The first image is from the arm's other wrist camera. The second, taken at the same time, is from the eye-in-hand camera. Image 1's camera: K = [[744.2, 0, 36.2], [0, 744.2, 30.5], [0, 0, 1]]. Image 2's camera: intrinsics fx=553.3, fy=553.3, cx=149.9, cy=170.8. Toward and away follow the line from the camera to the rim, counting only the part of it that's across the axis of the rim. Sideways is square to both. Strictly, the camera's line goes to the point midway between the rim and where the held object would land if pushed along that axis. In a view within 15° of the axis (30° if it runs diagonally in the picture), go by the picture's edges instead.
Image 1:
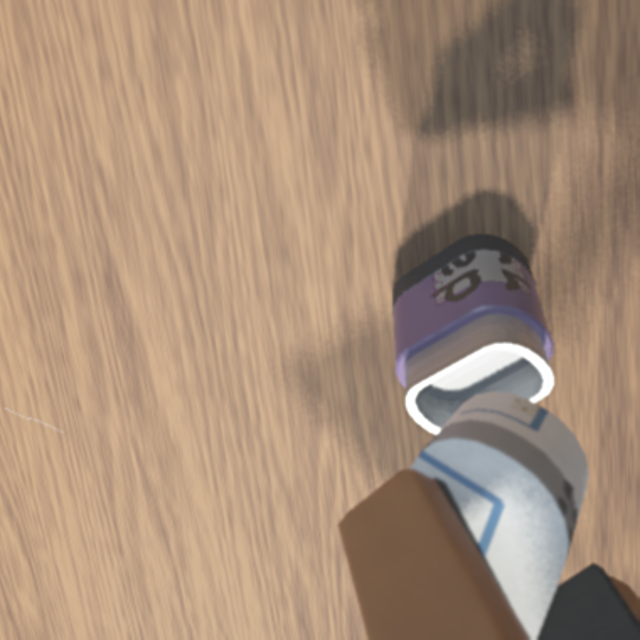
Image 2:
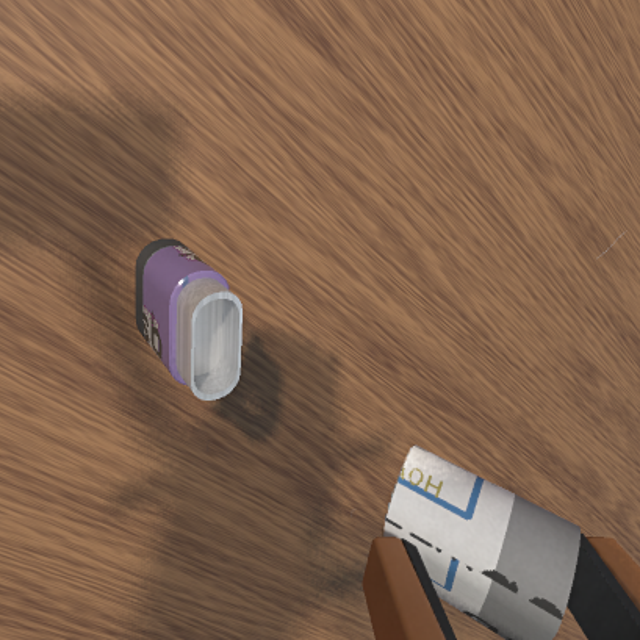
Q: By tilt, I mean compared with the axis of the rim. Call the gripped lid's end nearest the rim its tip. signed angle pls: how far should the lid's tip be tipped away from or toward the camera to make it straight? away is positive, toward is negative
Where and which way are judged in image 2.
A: +25°
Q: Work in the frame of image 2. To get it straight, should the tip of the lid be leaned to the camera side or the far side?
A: Lean it 25° to the far side.
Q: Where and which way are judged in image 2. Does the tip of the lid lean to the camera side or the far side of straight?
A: It leans to the camera side, by 25°.
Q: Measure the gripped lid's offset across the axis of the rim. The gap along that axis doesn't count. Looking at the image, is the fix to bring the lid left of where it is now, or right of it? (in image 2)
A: The fix is to bring it left.
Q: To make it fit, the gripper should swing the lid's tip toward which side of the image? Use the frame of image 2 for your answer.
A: Right
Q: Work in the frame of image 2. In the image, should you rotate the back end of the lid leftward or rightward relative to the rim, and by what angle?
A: Leftward, 18°
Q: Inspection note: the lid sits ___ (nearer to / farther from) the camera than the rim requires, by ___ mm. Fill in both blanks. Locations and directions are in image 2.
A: Farther from, 22.9 mm
